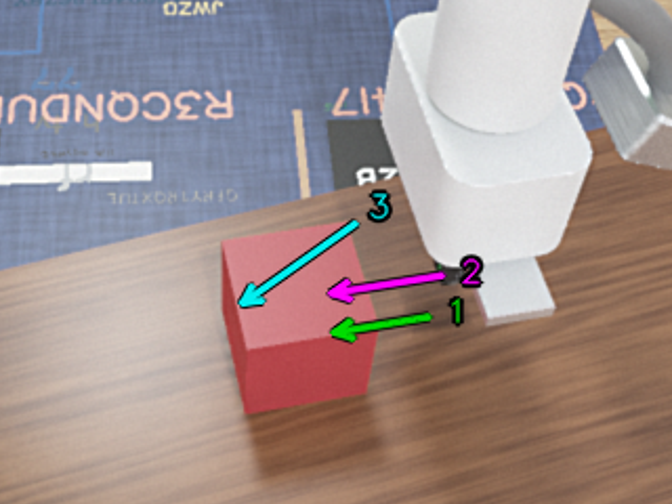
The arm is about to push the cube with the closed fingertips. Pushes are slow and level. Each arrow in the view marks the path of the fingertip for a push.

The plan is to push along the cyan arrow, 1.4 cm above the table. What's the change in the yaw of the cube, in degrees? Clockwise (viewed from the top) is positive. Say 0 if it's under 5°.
-41

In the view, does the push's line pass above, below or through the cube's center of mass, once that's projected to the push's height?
Above it

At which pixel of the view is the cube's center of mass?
(295, 318)

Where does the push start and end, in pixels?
From (355, 223) to (242, 303)
